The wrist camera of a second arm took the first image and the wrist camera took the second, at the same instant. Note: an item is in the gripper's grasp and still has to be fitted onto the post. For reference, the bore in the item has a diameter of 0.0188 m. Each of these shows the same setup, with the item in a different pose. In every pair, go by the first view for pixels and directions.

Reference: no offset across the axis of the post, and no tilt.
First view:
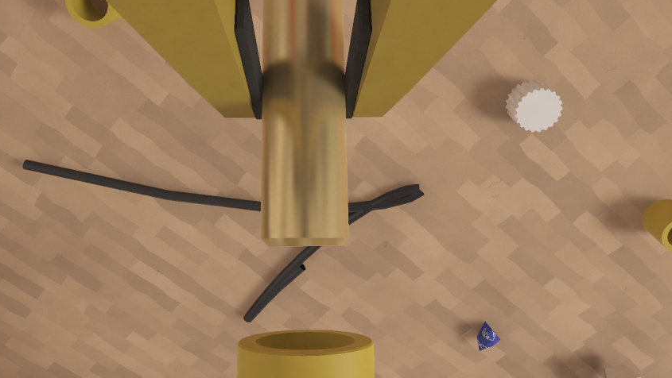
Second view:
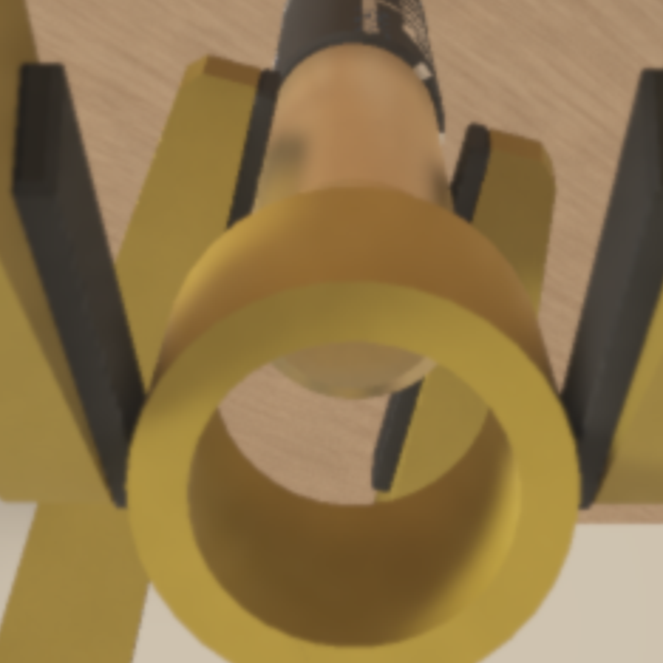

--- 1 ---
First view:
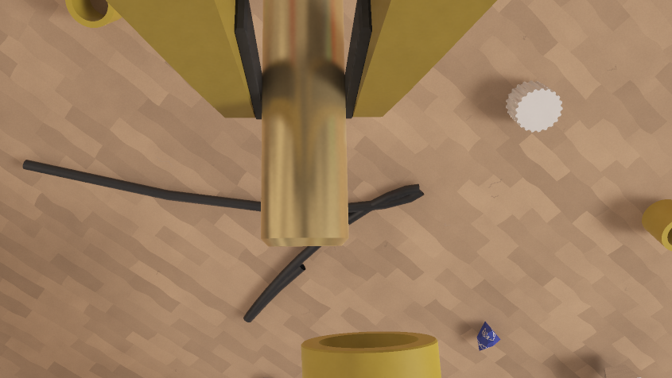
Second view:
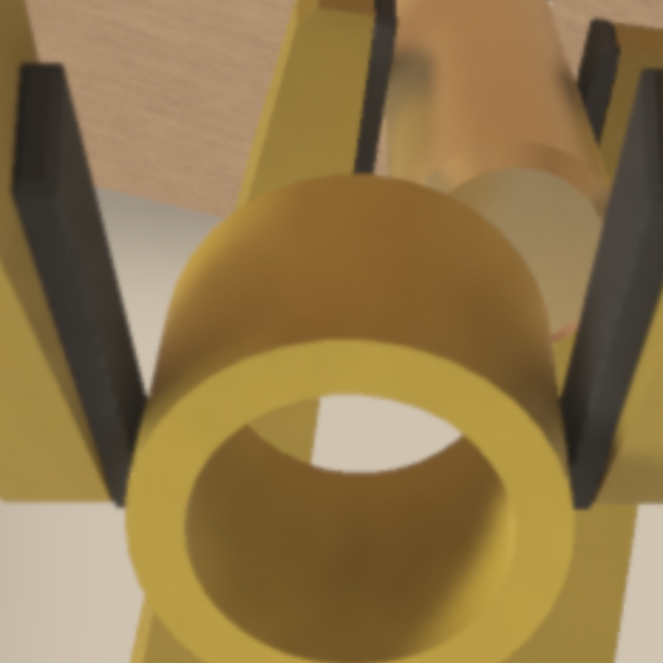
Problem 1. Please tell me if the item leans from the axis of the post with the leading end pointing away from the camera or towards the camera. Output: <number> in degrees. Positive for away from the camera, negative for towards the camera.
2
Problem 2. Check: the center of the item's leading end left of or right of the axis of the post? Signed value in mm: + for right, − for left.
11.8
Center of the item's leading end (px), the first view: (368,340)
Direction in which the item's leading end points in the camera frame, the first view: [-0.05, -0.97, 0.23]
